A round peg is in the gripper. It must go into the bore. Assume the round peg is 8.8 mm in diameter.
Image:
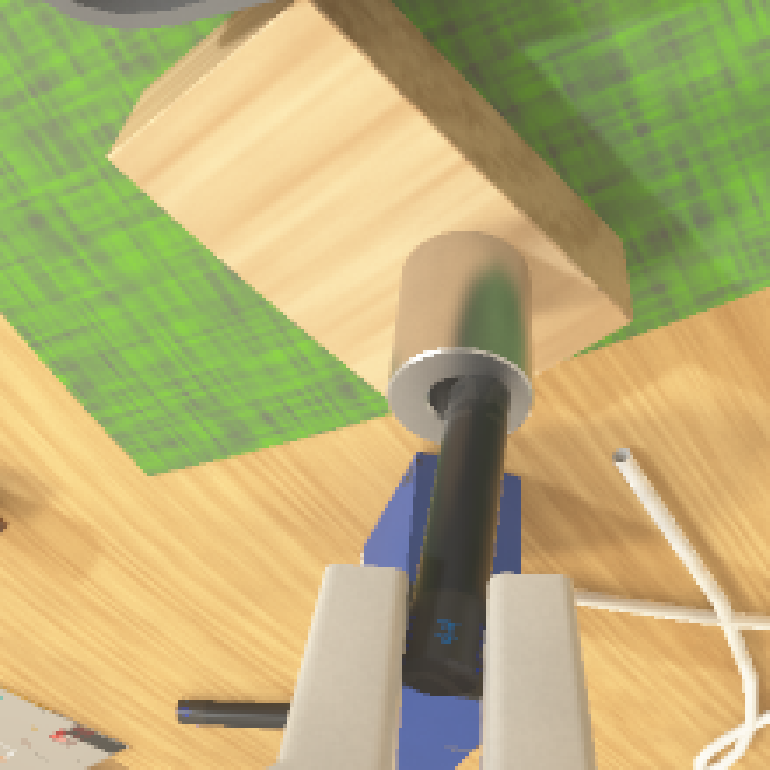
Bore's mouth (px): [460, 401]
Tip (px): [480, 397]
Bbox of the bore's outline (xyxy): [428, 379, 492, 421]
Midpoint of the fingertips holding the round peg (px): [447, 603]
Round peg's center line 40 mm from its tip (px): [447, 624]
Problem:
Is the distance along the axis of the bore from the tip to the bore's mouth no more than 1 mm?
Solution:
Yes
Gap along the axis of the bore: 0.6 mm
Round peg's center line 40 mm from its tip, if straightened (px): [472, 638]
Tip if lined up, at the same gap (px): [460, 403]
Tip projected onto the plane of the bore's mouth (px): [480, 394]
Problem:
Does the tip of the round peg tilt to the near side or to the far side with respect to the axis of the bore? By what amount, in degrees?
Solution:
Far side, 3.9 degrees
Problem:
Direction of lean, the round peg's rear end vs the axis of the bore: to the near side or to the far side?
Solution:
Near side
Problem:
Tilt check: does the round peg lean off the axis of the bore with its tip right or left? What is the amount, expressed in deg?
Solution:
Right, 4.3 degrees
